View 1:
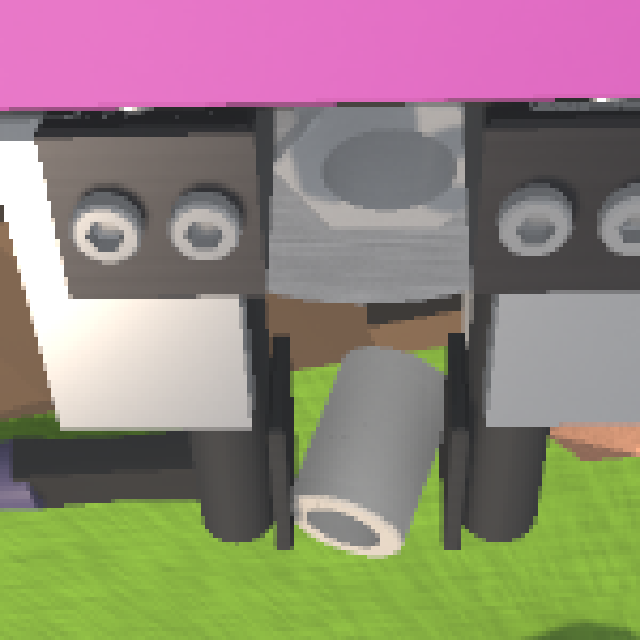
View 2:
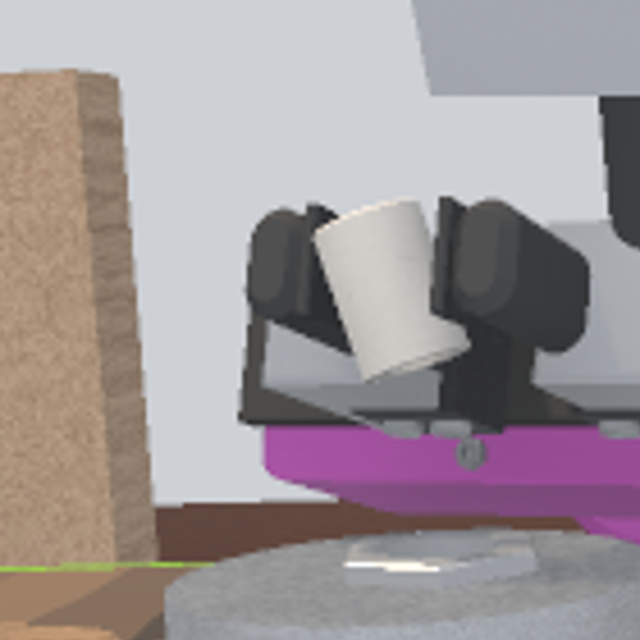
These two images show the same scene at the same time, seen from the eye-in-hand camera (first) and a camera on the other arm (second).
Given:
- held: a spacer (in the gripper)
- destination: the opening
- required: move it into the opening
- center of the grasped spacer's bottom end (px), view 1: (399, 381)
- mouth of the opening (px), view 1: (389, 171)
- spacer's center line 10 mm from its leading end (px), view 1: (370, 457)
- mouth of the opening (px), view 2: (440, 547)
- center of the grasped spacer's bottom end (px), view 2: (417, 364)
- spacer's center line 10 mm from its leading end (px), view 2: (390, 287)
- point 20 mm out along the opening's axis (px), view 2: (431, 389)
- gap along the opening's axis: 23.7 mm
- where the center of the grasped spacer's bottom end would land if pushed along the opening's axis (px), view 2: (429, 555)
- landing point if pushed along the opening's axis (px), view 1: (398, 198)

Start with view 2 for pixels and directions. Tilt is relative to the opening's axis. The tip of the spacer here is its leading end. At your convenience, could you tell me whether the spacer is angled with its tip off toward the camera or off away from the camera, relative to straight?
Toward

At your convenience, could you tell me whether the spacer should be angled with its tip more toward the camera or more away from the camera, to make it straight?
Away

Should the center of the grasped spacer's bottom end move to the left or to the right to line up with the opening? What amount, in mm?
1.5 mm right

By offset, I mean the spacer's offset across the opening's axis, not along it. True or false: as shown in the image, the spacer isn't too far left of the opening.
False

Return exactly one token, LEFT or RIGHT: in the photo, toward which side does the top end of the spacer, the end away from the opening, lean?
LEFT

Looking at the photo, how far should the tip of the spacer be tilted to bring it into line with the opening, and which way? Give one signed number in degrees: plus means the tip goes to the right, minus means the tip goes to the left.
-16°

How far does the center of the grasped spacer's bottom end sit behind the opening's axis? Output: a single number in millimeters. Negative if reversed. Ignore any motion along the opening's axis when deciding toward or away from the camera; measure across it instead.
-5.1

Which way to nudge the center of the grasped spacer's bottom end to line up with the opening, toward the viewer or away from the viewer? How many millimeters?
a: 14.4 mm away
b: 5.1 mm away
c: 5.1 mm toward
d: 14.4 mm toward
b

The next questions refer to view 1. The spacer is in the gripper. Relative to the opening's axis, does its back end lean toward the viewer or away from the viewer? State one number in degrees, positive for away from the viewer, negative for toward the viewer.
-2
